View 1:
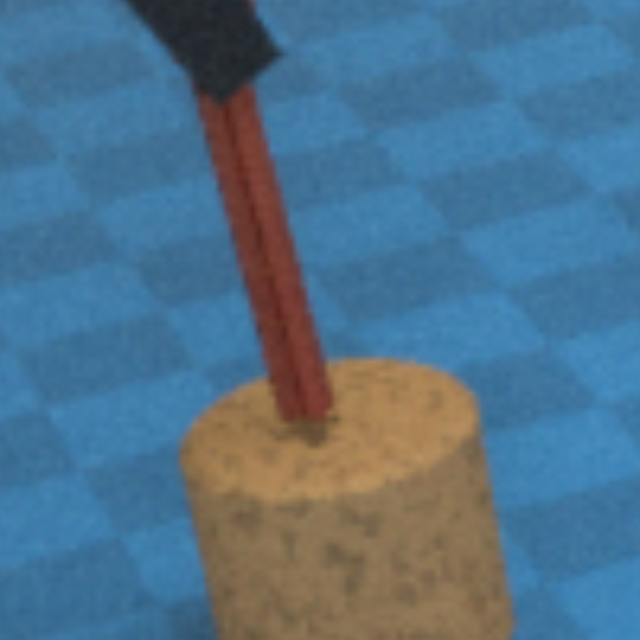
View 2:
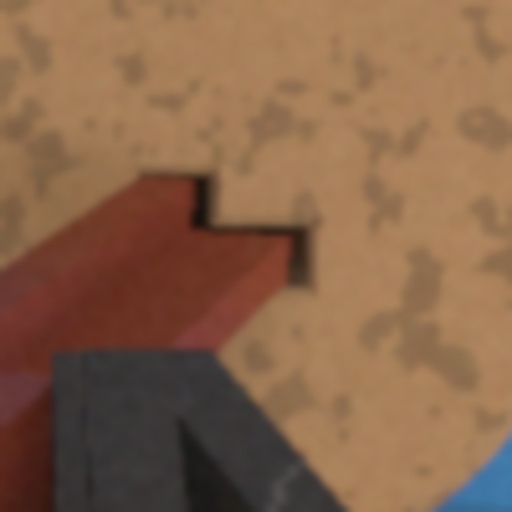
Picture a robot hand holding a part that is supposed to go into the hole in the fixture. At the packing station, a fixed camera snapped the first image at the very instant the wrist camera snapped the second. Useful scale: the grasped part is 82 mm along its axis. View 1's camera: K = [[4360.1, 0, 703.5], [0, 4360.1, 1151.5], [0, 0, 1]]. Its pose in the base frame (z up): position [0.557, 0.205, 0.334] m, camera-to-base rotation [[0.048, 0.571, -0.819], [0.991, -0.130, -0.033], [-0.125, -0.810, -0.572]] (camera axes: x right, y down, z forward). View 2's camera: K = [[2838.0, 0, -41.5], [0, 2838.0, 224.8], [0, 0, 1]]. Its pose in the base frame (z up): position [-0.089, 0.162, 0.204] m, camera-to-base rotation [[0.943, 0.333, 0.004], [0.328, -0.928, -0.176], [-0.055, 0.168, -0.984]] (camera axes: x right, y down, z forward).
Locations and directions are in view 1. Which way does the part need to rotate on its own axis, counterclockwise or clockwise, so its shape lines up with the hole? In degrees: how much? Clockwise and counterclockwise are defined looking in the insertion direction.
1 degree counterclockwise
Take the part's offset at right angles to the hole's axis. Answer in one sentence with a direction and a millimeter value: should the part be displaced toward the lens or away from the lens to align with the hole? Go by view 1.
It should be displaced 0.8 mm toward the lens.
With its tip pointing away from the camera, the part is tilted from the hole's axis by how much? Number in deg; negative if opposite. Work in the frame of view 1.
-13
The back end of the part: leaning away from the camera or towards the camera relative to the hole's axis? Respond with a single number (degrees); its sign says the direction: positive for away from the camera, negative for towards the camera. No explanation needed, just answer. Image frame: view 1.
13
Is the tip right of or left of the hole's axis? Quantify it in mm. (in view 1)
0.5 mm right
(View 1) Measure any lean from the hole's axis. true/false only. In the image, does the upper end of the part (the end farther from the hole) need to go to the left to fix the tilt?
false
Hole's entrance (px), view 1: [312, 432]
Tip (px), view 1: [313, 417]
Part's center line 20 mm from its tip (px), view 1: [280, 293]
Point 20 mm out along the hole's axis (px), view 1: [289, 315]
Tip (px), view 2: [214, 253]
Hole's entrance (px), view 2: [224, 258]
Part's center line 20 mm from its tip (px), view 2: [133, 323]
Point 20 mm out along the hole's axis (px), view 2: [238, 328]
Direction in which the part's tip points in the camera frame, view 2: [0.29, -0.17, 0.94]
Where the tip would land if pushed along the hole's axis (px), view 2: [213, 246]
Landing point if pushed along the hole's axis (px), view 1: [315, 429]
